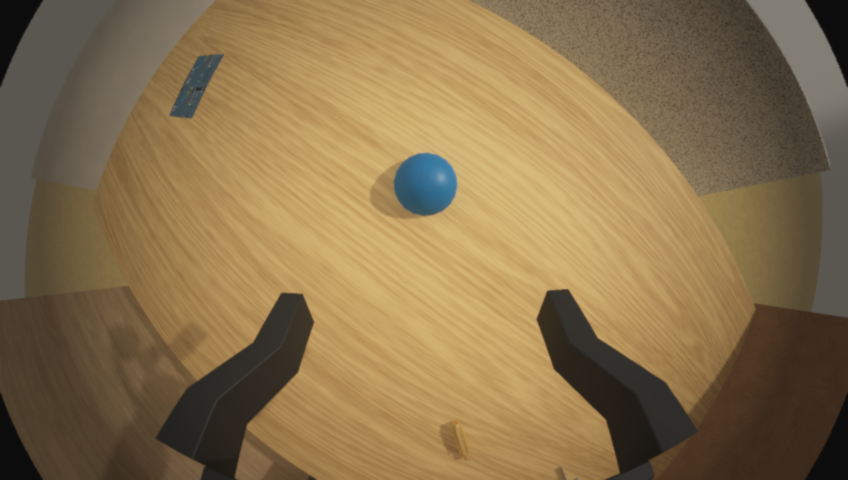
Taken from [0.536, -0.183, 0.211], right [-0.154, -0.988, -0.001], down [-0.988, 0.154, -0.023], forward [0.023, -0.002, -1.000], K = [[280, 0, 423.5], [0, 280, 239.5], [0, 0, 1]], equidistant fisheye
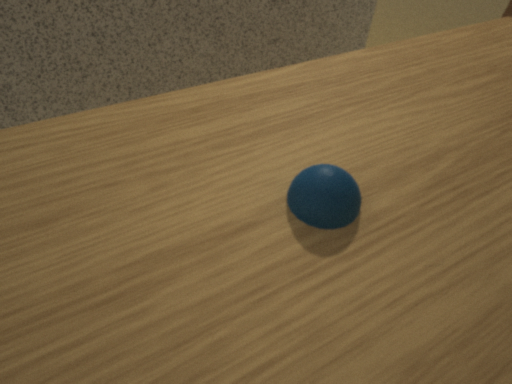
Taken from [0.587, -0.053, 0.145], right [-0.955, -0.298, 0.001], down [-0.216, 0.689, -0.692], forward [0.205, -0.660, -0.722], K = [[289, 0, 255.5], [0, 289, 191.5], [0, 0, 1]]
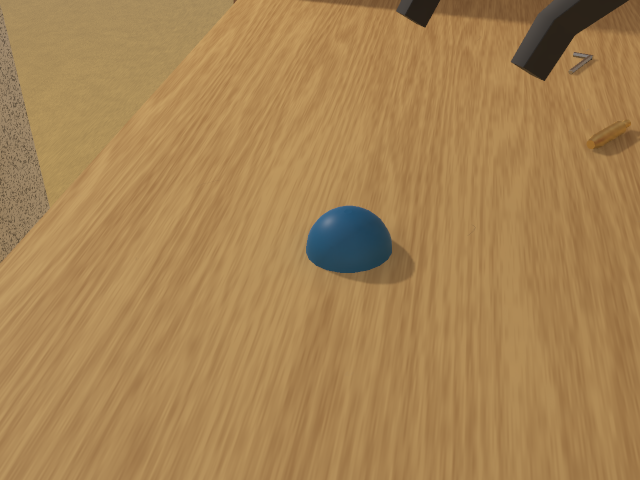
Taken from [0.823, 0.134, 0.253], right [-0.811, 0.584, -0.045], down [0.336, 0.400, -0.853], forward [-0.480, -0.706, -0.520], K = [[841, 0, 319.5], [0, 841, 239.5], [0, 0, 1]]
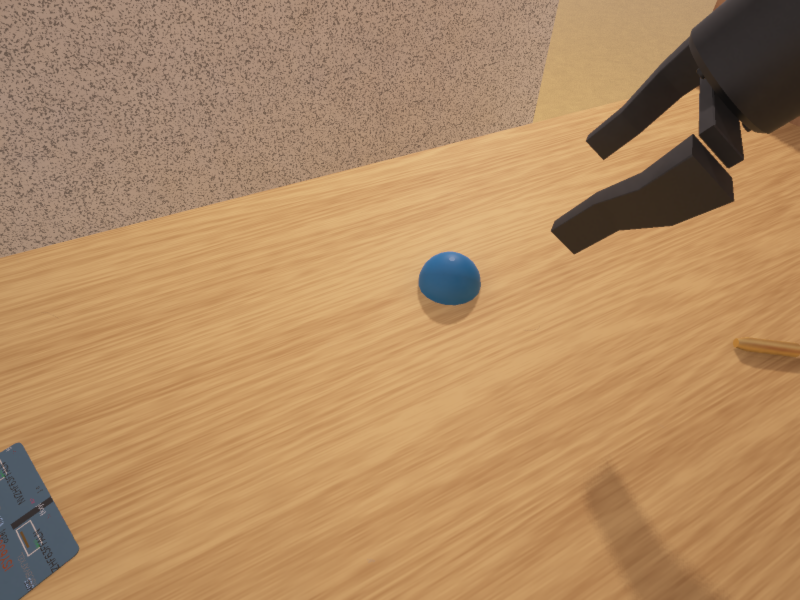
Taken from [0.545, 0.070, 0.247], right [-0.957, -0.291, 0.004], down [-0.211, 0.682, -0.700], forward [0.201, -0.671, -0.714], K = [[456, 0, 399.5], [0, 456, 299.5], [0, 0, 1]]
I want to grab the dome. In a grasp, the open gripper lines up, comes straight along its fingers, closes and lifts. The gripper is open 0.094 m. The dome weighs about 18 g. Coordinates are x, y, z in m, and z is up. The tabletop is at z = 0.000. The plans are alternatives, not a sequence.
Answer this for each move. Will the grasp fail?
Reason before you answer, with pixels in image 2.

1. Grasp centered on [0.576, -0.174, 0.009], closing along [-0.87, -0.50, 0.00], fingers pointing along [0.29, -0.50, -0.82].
Open fingertips: [257, 225] and [402, 199]
Their height above the table: 0.009 m
Way in: clear.
The fingers overlap it by 0.007 m from their tips.
They meet a corner or a slope.
That's too steep for friction to hold.
Answer: Yes

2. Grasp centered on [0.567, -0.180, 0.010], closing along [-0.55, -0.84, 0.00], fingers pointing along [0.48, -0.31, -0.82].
Open fingertips: [292, 249] and [390, 174]
Their height above the table: 0.010 m
Way in: clear.
The fingers overlap it by 0.006 m from their tips.
They meet a corner or a slope.
That's too steep for friction to hold.
Answer: Yes
